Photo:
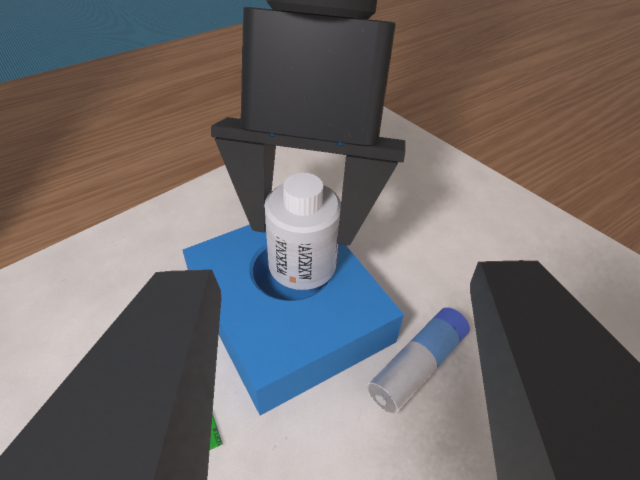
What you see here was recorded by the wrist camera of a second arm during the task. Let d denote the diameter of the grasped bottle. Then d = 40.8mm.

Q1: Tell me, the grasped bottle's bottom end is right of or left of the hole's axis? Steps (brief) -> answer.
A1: Bottom at (302, 264), hole at (291, 267)
Gap along the axis ≈ 2.1 mm
Pushed straight in, it lands at (302, 267)
Its miss has a component of 11.4 px right
Scale that way ≈ 1.64 px/mm
Offset = 11.4 / 1.64 = 7.0 mm
Answer: right
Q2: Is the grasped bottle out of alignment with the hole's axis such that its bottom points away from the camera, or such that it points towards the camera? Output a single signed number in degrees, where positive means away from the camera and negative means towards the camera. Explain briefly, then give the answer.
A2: If it were straight, the grasped bottle would be seen about 40° from end-on
It's seen about 40° from end-on
Its back end leans 40 - 40 = 0°
Answer: 0
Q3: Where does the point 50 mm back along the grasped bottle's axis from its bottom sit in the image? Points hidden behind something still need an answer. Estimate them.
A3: (303, 204)
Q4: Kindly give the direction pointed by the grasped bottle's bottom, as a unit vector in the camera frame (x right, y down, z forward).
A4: [-0.03, 0.68, 0.73]
